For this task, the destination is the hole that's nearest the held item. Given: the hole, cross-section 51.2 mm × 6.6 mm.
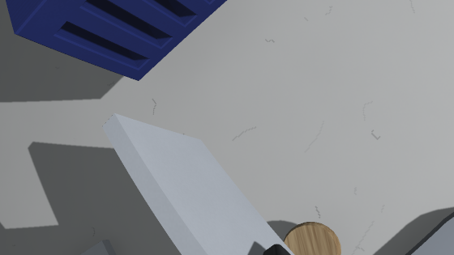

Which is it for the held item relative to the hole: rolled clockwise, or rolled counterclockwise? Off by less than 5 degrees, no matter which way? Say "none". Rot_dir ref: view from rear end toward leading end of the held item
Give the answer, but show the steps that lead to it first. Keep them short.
Across its leading end, its midline runs from [151, 140] to [163, 128]
Matched to the hole, that would run from [151, 140] to [162, 128]
So it's rolled about 1° clockwise
=> none
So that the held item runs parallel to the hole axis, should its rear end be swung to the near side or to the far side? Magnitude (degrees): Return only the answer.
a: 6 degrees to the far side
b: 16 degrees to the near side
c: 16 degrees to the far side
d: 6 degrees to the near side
a
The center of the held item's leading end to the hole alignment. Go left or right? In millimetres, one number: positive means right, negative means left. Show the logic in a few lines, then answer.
Leading end at [157, 134], hole at [106, 48]
Gap along the axis ≈ 42.9 mm
Pushed straight in, it lands at [109, 46]
Its miss has a component of 3.9 px right
Scale that way ≈ 2.47 px/mm
Offset = 3.9 / 2.47 = 1.6 mm
=> -1.6
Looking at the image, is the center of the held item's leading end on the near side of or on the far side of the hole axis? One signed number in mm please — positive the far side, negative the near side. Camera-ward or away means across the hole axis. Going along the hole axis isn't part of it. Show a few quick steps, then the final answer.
Leading end at [157, 134], hole at [106, 48]
Gap along the axis ≈ 42.9 mm
Pushed straight in, it lands at [109, 46]
Its miss has a component of 1.2 px to the near side
Scale that way ≈ 1.53 px/mm
Offset = 1.2 / 1.53 = 0.8 mm
=> -0.8
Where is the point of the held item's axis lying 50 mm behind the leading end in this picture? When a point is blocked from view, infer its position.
[243, 251]
